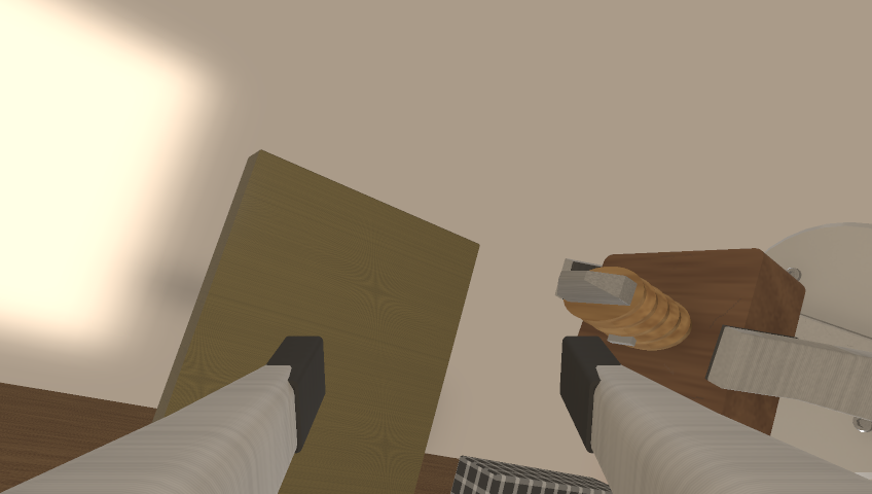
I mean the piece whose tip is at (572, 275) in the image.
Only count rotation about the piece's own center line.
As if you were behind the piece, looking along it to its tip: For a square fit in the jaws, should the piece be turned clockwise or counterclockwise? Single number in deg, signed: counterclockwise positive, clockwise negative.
17
